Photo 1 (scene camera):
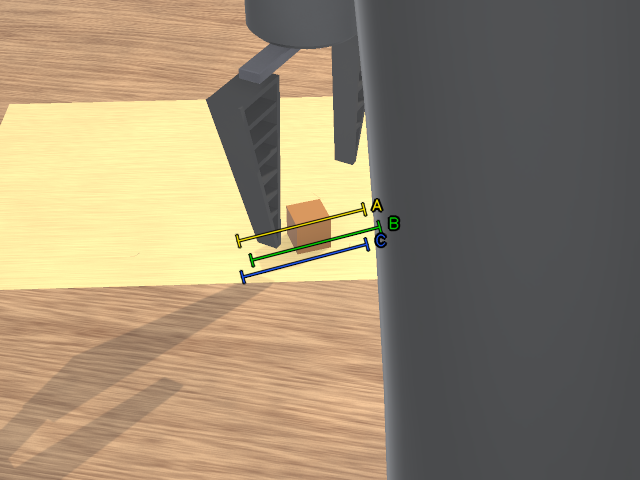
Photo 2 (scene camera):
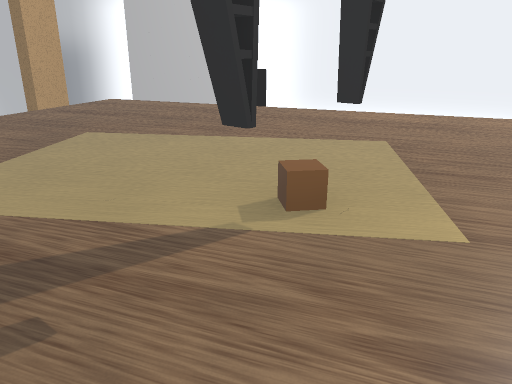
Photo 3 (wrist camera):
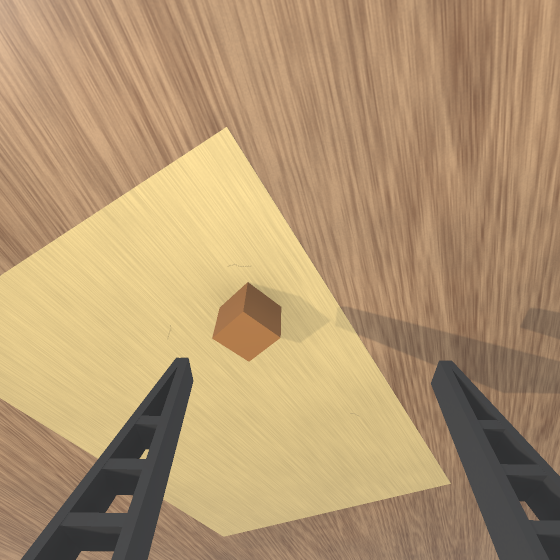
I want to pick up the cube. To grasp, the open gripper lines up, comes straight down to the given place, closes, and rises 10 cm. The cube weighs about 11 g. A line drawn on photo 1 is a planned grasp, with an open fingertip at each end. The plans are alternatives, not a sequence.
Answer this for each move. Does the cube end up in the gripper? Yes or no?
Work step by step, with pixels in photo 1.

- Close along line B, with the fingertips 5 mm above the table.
Open fingertips: (251, 260) and (379, 227)
Way in: clear.
The fingers overlap it by 18 mm from their tips.
Width at the pads: 22 mm
Once gripped, the pads press on it head-on.
Weight: about 11 g
Center of mass: (308, 226), 10 mm horizontally from the middle of where it's gripped
The pads can hold that.
Answer: Yes

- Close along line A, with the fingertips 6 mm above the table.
Open fingertips: (238, 241) and (364, 209)
Way in: clear.
The fingers overlap it by 17 mm from their tips.
Width at the pads: 23 mm
Once gripped, the pads press on it head-on.
Weight: about 11 g
Center of mass: (308, 226), 9 mm horizontally from the middle of where it's gripped
The pads can hold that.
Answer: Yes
